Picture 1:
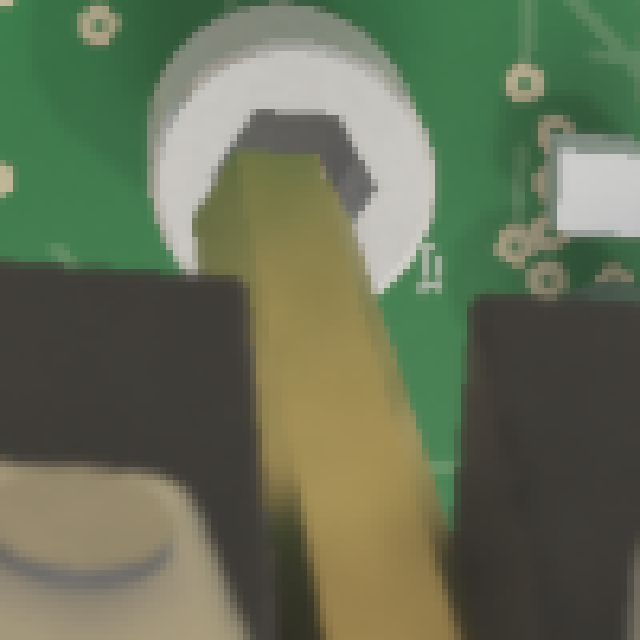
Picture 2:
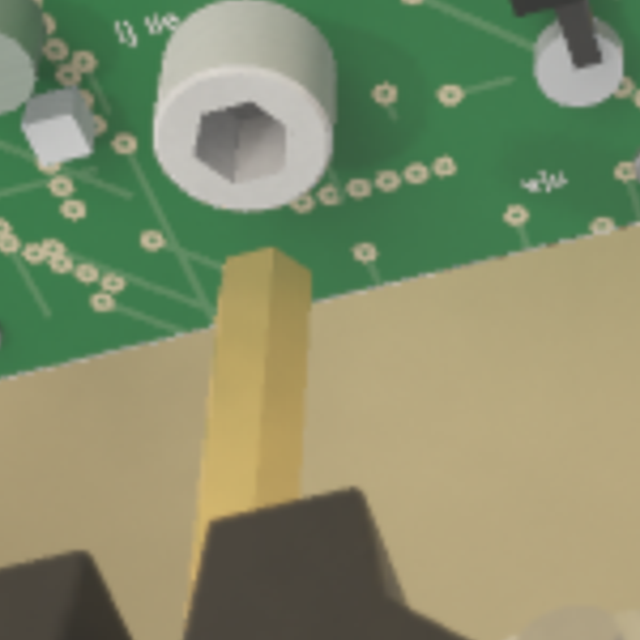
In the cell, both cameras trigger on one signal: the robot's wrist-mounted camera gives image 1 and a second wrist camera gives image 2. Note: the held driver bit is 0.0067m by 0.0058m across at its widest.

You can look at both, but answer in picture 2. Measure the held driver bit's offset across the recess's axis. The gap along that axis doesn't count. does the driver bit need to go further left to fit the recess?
yes
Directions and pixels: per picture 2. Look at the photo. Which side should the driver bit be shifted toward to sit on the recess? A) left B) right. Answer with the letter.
A
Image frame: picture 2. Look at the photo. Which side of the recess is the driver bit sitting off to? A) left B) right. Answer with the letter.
B
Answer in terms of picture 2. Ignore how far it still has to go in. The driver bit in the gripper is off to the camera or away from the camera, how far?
Away from the camera, 1 mm.
